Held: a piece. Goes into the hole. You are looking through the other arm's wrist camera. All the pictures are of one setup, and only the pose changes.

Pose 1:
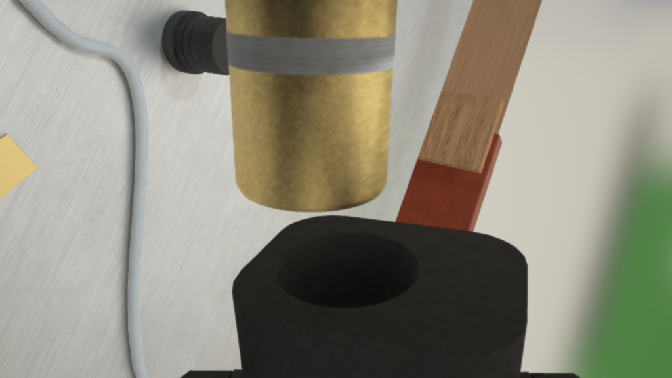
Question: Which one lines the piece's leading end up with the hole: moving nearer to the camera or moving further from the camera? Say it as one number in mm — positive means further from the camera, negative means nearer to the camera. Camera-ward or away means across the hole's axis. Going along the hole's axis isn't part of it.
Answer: -1.4
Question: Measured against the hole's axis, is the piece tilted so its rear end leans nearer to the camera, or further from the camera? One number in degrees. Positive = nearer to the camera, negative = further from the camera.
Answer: -1
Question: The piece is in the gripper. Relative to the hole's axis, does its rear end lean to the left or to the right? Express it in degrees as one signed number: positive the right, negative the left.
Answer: +3
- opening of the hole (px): (346, 265)
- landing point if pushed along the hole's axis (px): (316, 261)

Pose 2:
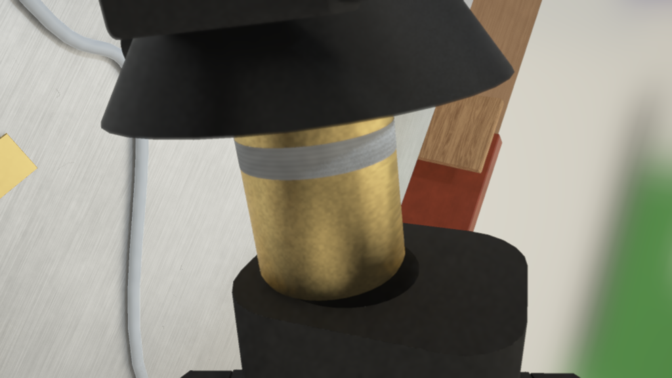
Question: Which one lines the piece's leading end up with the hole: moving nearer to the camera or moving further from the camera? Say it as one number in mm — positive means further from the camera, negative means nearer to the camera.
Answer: +0.7
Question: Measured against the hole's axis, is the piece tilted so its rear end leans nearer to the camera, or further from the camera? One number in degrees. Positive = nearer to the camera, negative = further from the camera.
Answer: -2
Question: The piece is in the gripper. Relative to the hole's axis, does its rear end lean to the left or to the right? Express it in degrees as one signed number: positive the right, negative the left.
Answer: -5
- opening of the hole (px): (346, 265)
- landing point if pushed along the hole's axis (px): (333, 268)

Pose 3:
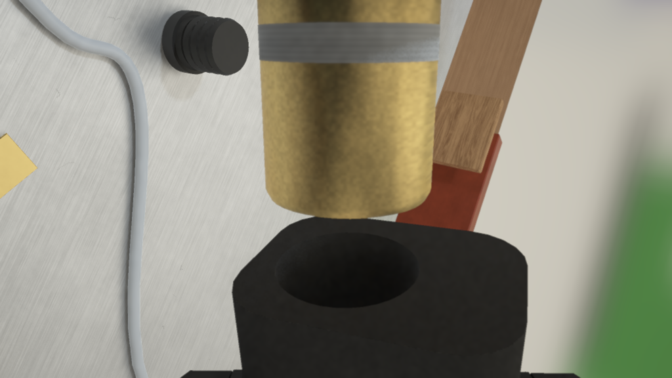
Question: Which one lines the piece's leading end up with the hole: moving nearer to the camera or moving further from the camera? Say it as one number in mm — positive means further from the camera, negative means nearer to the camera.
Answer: +4.4
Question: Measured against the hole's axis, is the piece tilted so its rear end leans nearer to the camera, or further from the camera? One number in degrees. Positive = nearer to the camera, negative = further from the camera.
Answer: -5
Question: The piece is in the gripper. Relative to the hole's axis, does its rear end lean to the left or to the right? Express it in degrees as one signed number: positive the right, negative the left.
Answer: +2
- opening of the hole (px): (346, 265)
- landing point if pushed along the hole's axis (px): (350, 281)
